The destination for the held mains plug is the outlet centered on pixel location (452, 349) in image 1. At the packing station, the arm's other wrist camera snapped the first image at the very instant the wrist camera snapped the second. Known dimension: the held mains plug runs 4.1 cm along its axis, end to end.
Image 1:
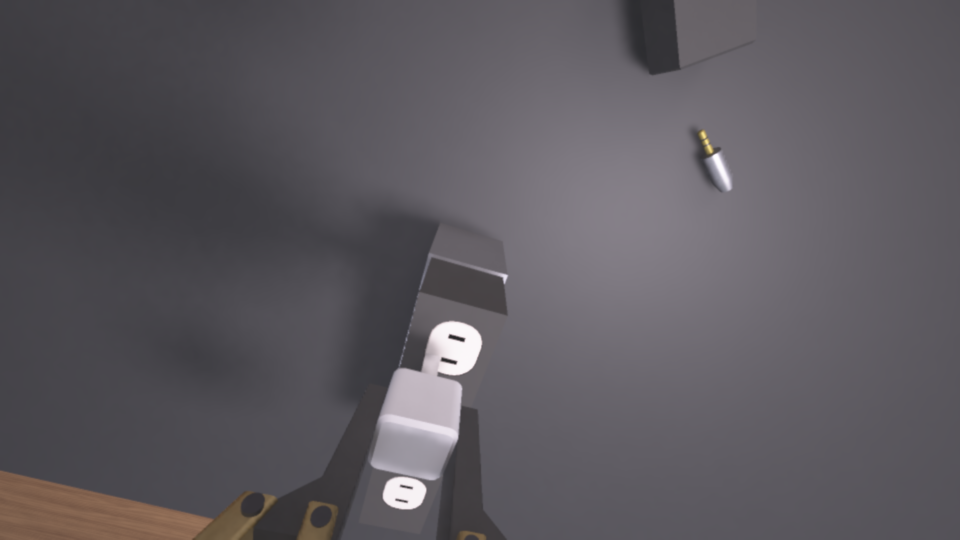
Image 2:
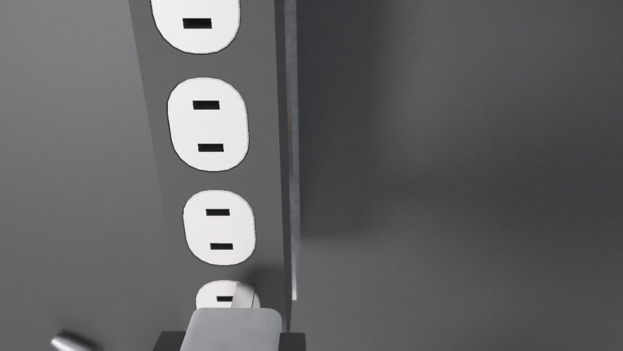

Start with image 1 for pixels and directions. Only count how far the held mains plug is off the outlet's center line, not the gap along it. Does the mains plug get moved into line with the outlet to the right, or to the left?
right
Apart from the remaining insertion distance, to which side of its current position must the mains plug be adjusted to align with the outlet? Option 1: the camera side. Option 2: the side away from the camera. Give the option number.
1
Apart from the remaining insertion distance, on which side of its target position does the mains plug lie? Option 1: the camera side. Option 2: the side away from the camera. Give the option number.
2
